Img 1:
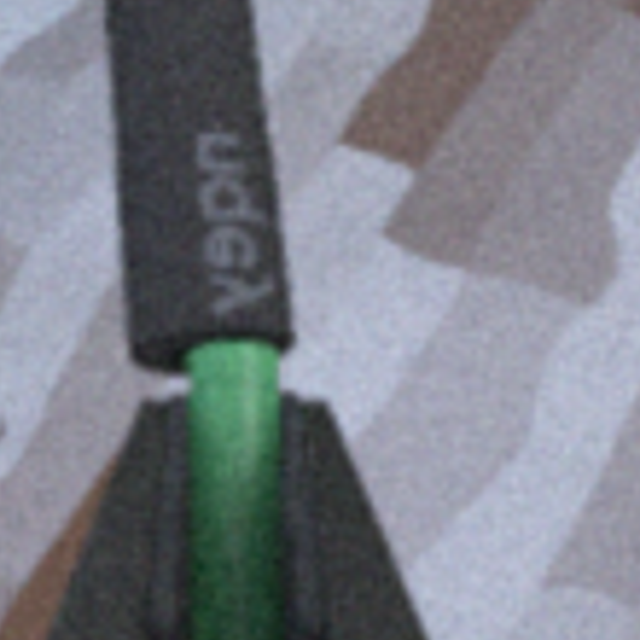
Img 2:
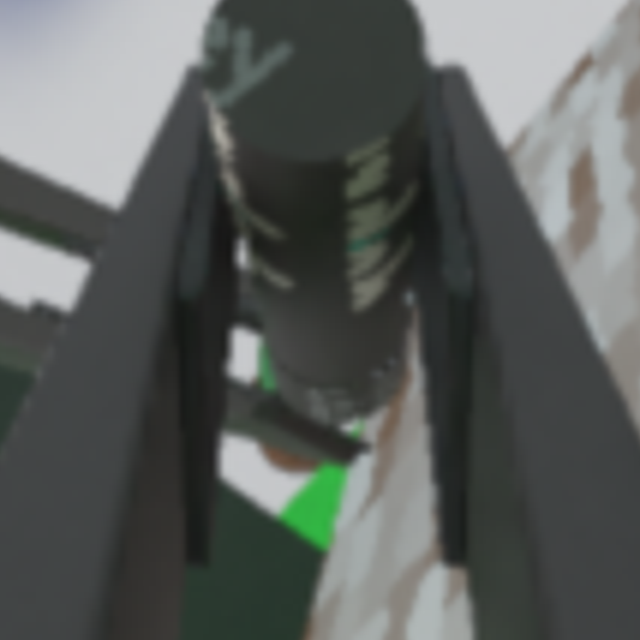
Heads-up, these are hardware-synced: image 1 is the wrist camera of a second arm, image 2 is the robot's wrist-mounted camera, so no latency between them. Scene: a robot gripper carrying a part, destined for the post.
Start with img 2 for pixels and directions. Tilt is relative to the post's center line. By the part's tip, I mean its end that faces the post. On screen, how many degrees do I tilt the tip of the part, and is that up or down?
7°, up
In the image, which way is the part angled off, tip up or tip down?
Tip down
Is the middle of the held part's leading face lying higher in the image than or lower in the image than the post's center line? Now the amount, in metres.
0.000 m
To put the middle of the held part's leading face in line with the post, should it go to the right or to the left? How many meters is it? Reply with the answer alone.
Left, 0.004 m
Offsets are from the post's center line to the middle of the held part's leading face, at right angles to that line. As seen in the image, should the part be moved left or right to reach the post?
Left
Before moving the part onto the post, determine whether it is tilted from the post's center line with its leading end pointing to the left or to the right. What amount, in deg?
Right, 2°
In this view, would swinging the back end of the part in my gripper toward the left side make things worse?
Yes
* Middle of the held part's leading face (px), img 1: (212, 354)
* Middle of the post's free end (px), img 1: (234, 359)
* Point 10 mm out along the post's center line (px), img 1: (232, 232)
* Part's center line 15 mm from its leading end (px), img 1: (194, 167)
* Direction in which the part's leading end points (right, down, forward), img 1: [0.10, 0.93, -0.36]
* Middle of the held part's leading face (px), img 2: (339, 357)
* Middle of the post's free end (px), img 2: (291, 357)
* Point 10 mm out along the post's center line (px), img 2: (290, 345)
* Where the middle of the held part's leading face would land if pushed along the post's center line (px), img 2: (338, 360)
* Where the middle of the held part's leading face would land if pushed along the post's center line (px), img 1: (212, 379)
